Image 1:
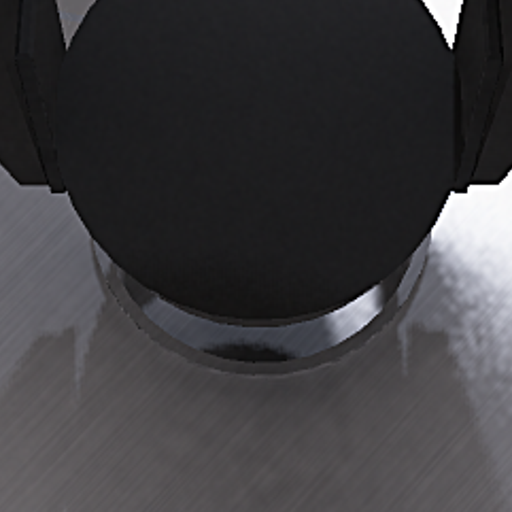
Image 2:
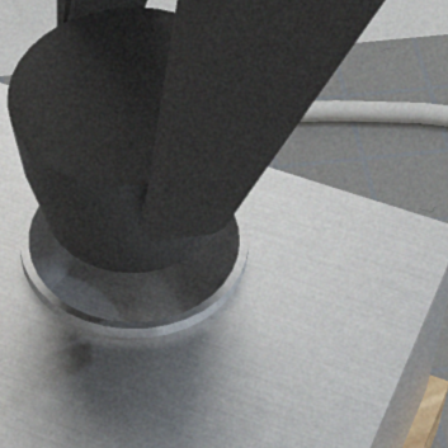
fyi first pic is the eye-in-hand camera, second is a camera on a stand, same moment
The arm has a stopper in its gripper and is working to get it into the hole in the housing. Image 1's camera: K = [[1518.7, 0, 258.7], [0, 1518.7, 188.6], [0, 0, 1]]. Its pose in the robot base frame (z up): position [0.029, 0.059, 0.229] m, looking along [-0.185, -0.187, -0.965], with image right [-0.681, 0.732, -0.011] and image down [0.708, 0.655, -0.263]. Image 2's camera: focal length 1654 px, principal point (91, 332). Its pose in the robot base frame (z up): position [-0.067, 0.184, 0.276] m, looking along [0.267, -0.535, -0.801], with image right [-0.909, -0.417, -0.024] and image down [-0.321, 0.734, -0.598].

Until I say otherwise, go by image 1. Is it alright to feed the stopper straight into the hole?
No. Tilt the stopper's rear end 2.4° up in the image, pivoting on its bottom. Then slide it straight in.
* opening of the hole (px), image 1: (261, 204)
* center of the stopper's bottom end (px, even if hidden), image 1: (259, 180)
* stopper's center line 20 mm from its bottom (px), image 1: (259, 127)
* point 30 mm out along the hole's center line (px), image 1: (258, 115)
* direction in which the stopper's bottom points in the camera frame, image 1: [0.00, 0.22, 0.98]
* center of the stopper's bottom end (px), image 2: (134, 201)
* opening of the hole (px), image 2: (133, 237)
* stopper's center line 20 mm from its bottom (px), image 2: (129, 111)
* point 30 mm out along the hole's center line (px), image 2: (133, 102)
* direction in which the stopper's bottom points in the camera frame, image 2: [0.06, 0.58, 0.81]
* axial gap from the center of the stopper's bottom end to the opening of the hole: 8 mm
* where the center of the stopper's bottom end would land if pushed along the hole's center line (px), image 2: (135, 236)
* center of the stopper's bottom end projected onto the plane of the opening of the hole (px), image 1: (260, 201)
